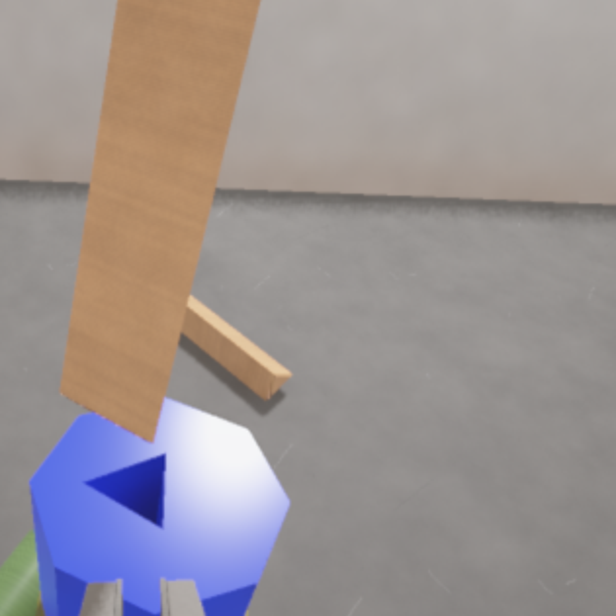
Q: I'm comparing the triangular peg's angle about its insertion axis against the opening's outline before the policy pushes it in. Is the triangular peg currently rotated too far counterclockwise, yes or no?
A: No.
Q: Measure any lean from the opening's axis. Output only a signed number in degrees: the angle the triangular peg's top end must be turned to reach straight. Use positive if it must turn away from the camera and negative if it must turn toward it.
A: -17
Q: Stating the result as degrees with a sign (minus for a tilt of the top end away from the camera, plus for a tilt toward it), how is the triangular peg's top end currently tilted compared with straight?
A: -17°
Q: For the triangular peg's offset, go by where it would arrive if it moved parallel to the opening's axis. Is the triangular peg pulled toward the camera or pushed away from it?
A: pulled
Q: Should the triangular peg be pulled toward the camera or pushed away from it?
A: pushed
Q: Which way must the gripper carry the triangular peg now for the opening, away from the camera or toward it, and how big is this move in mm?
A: Away from the camera, 9 mm.
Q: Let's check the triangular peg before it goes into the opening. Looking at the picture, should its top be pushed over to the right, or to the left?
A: Left
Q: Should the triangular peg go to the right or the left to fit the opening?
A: It should go to the right.
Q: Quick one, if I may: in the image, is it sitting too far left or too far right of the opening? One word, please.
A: left
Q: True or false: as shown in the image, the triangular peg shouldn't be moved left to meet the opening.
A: True
